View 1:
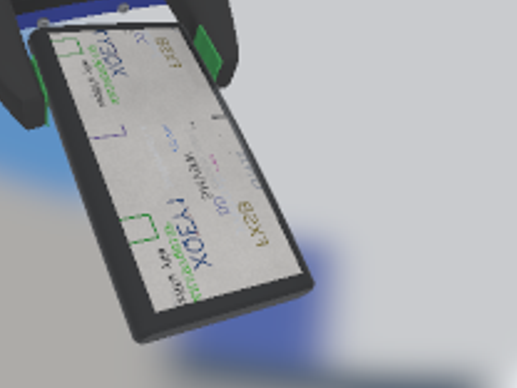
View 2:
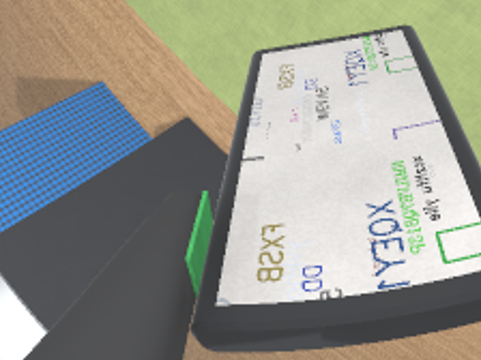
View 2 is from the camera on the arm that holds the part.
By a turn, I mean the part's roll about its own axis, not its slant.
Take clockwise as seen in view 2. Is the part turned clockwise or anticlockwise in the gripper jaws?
anticlockwise

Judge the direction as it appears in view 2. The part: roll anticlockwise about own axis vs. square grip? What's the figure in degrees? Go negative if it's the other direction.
+11
